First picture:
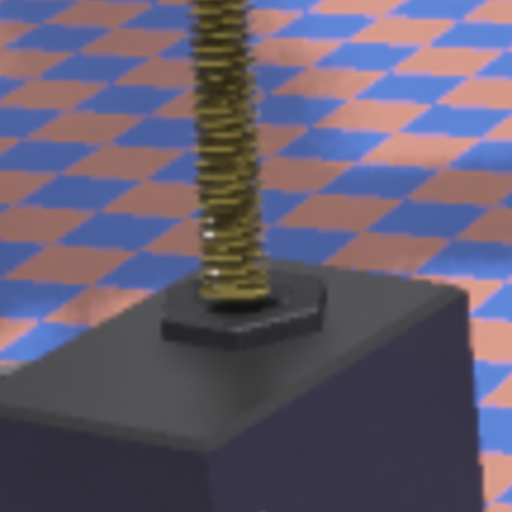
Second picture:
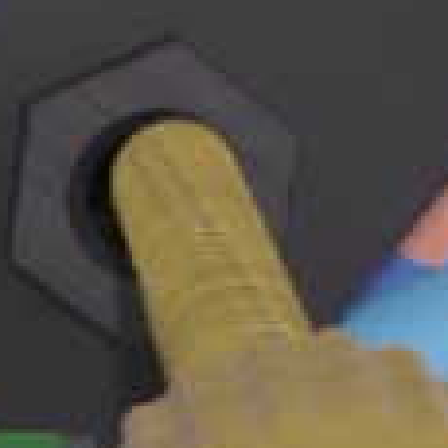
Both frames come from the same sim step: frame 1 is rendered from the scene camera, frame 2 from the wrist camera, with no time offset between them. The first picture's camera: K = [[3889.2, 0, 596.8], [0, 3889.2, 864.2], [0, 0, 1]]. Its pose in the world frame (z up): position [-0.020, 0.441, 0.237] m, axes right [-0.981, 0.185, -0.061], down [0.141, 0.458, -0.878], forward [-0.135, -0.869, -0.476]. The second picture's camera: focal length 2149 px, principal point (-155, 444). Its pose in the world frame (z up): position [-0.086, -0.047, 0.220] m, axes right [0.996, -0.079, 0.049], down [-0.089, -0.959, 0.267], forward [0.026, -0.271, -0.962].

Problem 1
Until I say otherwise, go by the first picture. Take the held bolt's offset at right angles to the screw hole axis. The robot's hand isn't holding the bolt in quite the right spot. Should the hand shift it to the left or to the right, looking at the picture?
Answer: It should shift it to the right.
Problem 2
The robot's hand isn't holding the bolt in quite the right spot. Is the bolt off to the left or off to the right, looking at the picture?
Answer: It's off to the left.
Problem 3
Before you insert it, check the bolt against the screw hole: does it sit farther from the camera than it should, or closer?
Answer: Closer
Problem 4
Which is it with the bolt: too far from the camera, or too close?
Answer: Too close to the camera, 2 mm.
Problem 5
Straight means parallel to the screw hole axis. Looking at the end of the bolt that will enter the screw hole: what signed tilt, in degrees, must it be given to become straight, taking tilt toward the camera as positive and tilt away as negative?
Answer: -12°
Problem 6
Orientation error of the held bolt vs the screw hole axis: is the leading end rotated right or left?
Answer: left
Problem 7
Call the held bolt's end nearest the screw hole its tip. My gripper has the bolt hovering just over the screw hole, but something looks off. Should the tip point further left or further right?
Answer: Further right.
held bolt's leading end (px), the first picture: (234, 294)
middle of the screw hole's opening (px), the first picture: (243, 296)
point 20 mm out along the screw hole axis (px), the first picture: (227, 158)
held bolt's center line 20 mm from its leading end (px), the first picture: (227, 148)
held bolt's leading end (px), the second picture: (173, 177)
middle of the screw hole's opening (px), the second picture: (155, 198)
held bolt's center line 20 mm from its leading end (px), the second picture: (208, 274)
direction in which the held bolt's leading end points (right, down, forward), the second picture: [0.01, -0.46, 0.89]
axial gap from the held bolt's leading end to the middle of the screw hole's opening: 1 mm
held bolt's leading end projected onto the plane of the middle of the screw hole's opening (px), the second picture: (170, 175)
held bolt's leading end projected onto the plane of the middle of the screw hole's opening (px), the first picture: (235, 302)
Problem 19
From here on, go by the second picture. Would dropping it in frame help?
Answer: Yes
